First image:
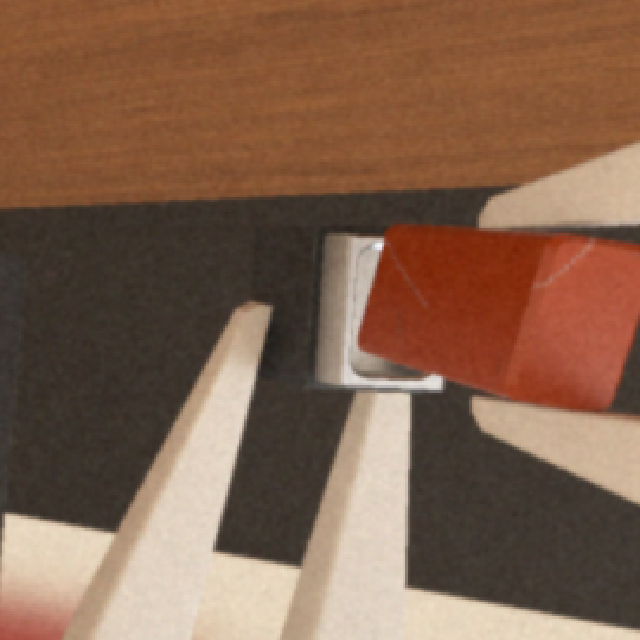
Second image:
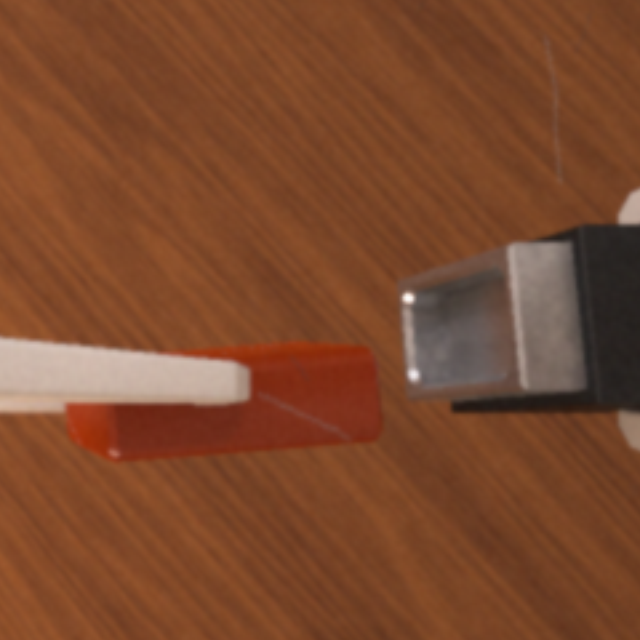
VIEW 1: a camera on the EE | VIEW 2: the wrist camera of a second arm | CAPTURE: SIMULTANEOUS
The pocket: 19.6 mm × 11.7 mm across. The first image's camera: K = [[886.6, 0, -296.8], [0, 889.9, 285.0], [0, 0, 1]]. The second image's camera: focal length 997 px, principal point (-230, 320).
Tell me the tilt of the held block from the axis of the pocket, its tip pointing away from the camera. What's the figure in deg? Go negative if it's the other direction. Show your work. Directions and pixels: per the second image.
Tip at (338, 387)
30 mm back along its center line: (85, 408)
If it were straight, that would be at (79, 389)
The difference has a component of 3.8 px closer to the camera
At about 1.73 px/mm, that's 3.8 / 1.73 = 2.2 mm
Its rear end leans asin(2.2 / 30) = 4° that way, so its tip points farther from the camera
Answer: 4
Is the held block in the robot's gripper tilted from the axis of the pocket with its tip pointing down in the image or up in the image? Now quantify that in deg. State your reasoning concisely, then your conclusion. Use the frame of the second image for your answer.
Tip at (338, 387)
30 mm back along its center line: (85, 408)
If it were straight, that would be at (79, 389)
The difference has a component of 18.4 px down in the image
At about 8.27 px/mm, that's 18.4 / 8.27 = 2.2 mm
Its rear end leans asin(2.2 / 30) = 4° that way, so its tip points up in the image
Answer: Up, 4 degrees
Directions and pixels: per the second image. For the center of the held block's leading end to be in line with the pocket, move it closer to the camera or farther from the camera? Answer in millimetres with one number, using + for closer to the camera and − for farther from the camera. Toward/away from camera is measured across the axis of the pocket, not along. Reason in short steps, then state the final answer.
The second image: tip at (338, 387), pocket at (452, 329)
The first image: tip at (408, 293), pocket at (396, 312)
Let g be the gap along the axis, d the offset away from the second image's camera, and s the offset downward in the second image
s ≈ 6.7 mm
In the second image it looks 11.4 mm out along the axis: 0.88 g + 0.48 d - 0.01 s = 11.4
In the first image it looks -2.8 mm across the axis (down is positive): -1.0 d - 0.02 s = -2.8
Solving: g = 11.6 mm, d = 2.7 mm
Answer: 2.7
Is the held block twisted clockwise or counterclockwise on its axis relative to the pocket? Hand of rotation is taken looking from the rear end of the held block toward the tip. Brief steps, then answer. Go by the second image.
Across its tip, its midline runs from (334, 348) to (341, 427)
Matched to the pocket, that would run from (331, 349) to (344, 427)
So it's rolled about 8° clockwise
Answer: Clockwise
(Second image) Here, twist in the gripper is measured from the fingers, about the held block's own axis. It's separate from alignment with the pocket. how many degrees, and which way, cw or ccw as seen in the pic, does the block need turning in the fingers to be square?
9° ccw
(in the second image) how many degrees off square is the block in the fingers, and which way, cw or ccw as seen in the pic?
9° cw
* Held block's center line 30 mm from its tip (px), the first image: (583, 325)
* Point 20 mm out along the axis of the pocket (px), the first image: (504, 323)
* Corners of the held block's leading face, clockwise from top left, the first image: (389, 227), (461, 239), (427, 359), (356, 346)
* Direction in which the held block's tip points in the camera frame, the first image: [0.15, -0.11, 0.98]
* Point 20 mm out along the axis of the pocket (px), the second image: (271, 331)
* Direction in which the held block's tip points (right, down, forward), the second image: [1.00, -0.08, -0.03]
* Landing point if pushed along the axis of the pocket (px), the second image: (441, 387)
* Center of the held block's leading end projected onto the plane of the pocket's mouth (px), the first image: (354, 289)
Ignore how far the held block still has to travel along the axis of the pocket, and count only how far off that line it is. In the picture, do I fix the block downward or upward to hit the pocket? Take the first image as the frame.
Fix it downward in the picture.
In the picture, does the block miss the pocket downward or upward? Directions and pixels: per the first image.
It misses upward in the picture.
